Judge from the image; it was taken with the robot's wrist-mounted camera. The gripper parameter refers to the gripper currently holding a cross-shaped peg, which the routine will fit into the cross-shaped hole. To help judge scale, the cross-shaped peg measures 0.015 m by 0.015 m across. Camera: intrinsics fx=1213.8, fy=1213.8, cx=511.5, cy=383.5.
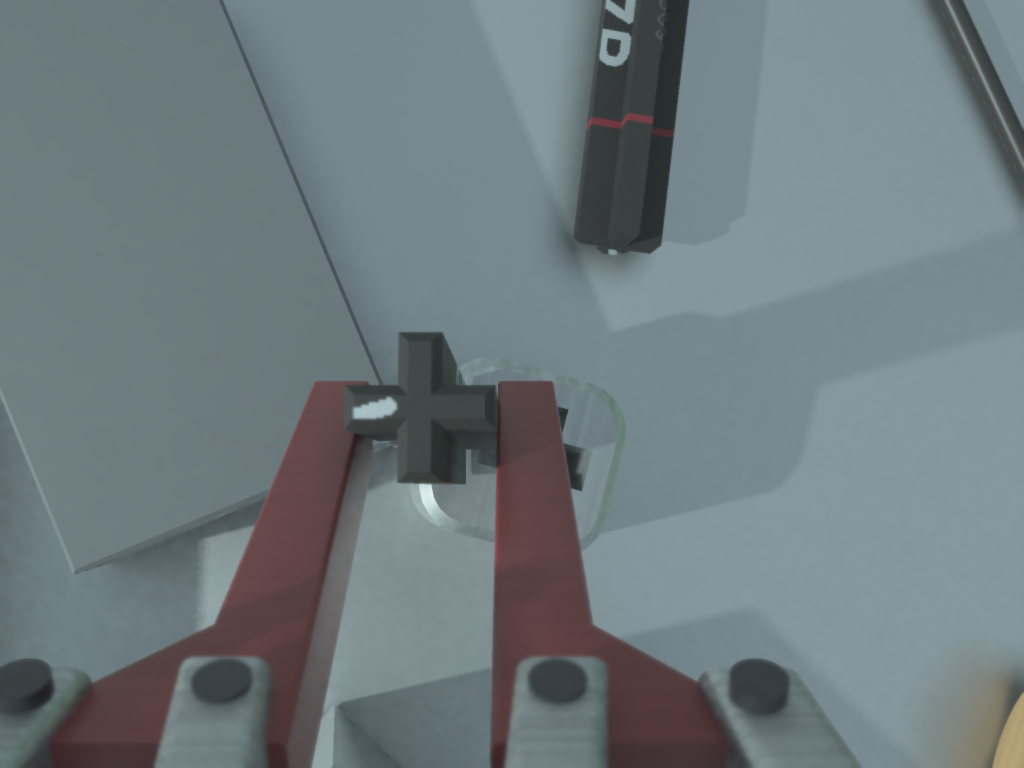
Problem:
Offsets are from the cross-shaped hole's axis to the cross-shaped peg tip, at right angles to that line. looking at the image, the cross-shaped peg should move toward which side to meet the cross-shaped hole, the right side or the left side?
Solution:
the right side
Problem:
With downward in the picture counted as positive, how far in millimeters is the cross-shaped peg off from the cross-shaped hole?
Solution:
-3.2 mm
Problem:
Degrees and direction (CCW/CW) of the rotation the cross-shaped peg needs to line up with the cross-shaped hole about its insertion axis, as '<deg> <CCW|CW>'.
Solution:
15 CW
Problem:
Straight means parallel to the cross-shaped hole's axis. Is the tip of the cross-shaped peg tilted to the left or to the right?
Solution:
The tip is tilted to the right.
